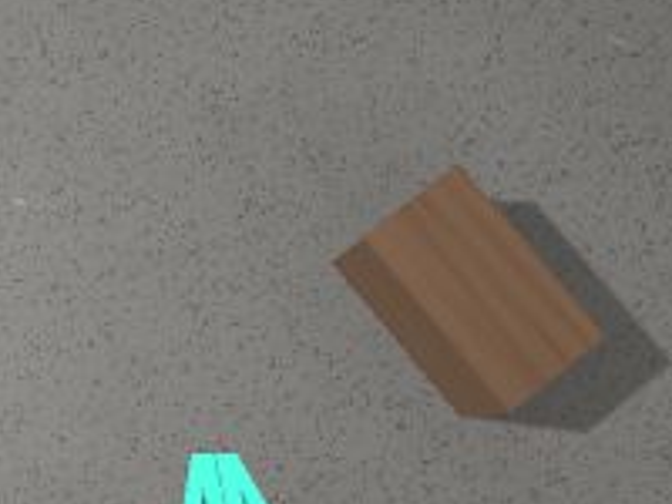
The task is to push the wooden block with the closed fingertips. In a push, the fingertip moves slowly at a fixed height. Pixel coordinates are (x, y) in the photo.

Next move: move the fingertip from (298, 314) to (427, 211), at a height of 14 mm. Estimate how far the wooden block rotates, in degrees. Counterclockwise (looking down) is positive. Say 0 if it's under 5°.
-39

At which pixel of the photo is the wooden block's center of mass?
(458, 296)

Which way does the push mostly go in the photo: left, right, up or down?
right
